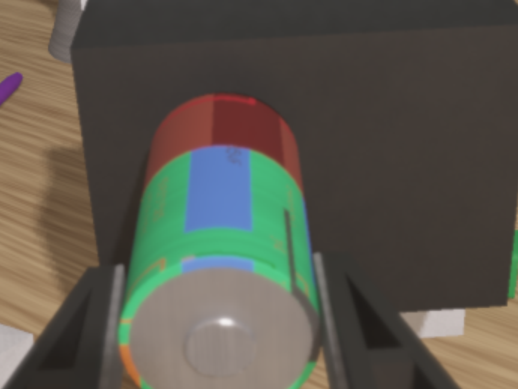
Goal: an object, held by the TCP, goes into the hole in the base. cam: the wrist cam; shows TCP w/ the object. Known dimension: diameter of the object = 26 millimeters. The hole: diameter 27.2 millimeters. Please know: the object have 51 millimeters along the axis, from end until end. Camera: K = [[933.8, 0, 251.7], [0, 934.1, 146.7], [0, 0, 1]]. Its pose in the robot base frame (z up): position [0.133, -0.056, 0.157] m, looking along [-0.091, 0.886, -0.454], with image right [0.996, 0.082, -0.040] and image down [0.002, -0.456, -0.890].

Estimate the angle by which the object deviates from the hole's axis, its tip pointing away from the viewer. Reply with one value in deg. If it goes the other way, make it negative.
0
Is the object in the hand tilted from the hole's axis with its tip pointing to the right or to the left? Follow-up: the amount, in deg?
Right, 2 degrees
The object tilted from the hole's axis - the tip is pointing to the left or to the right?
Right
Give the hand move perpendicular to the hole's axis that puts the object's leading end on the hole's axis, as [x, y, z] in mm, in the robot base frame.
[0.1, 0.0, -5.0]
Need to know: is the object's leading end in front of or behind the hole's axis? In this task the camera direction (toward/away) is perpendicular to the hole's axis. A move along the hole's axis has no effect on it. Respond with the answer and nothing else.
In front
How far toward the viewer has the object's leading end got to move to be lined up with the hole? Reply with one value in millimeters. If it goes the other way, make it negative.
-5.0
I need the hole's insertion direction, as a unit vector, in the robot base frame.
[-0.13, 0.99, 0.00]
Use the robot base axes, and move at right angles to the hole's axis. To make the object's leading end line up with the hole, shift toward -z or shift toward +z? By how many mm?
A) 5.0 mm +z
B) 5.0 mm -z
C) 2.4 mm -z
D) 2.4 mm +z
B
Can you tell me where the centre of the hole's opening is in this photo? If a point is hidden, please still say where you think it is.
(224, 158)
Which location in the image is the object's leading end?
(224, 160)
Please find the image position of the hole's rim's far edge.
(227, 220)
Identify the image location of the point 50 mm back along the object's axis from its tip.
(220, 343)
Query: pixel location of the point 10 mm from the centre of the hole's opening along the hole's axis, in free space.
(226, 184)
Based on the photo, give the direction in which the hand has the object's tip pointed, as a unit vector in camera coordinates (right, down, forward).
[-0.02, -0.45, 0.89]
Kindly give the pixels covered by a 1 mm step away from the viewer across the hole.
4.7
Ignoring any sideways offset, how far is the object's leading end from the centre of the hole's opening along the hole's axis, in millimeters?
10.3 mm
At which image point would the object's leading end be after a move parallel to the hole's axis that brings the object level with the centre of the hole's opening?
(222, 134)
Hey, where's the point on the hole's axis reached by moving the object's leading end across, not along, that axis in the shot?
(226, 185)
